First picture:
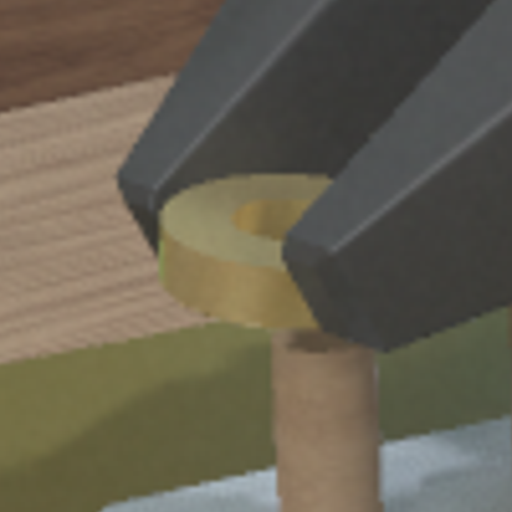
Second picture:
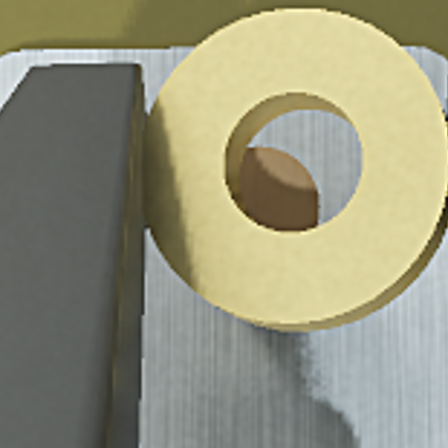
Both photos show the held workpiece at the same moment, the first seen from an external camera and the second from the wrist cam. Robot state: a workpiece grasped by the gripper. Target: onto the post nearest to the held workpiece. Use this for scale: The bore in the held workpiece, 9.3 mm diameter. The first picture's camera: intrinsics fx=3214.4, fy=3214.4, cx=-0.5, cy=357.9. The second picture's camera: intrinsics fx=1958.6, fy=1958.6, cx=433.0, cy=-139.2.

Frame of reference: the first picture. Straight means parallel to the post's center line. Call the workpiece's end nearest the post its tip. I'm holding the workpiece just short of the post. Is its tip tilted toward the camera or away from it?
Away from the camera.

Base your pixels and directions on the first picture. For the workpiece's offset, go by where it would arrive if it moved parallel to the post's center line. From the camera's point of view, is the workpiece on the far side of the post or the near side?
The far side

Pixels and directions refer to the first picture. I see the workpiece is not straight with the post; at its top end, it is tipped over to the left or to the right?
It is tipped to the right.

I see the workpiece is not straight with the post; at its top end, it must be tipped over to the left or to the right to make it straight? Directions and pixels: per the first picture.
It must be tipped to the left.

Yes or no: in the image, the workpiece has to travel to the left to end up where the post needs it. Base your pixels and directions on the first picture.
No

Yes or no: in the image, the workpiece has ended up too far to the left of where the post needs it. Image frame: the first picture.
Yes
